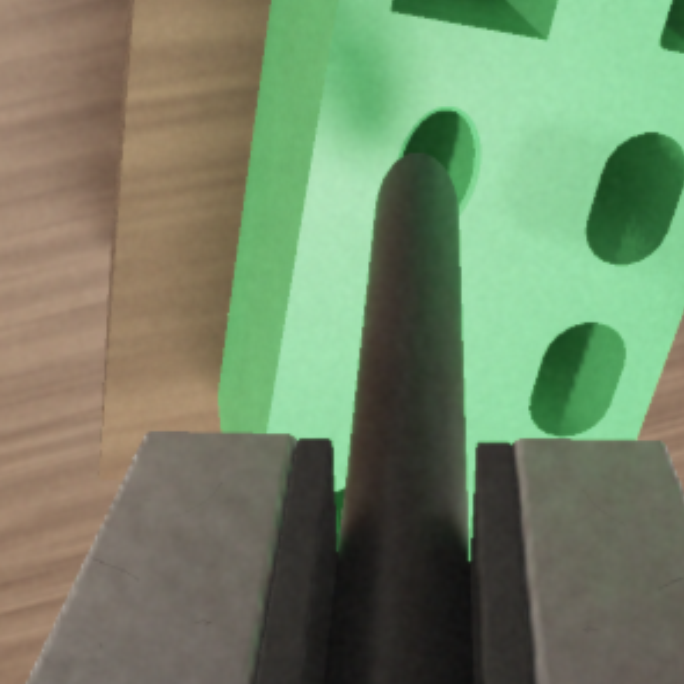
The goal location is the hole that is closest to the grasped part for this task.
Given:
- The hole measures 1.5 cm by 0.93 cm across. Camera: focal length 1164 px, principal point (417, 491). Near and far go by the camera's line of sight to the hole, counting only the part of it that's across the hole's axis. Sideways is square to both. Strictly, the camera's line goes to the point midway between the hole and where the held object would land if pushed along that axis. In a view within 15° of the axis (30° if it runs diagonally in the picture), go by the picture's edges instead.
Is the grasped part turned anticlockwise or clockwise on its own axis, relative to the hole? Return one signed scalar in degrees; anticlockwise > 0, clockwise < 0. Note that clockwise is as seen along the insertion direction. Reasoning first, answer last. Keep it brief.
Across its tip, its midline runs from (379, 217) to (454, 218)
Matched to the hole, that would run from (380, 210) to (453, 225)
So it's rolled about 12° anticlockwise
Answer: 12
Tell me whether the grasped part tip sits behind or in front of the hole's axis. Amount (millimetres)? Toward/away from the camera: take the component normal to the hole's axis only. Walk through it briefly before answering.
Tip at (416, 218), hole at (437, 172)
Gap along the axis ≈ 21.8 mm
Pushed straight in, it lands at (382, 147)
Its miss has a component of 48.3 px toward the viewer
Scale that way ≈ 7.84 px/mm
Offset = 48.3 / 7.84 = 6.2 mm
Answer: In front, 6.2 mm
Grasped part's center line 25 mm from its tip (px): (412, 336)
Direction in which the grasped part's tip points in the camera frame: [0.02, -0.61, 0.80]
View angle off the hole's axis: 24 degrees
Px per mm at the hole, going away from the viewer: 7.7
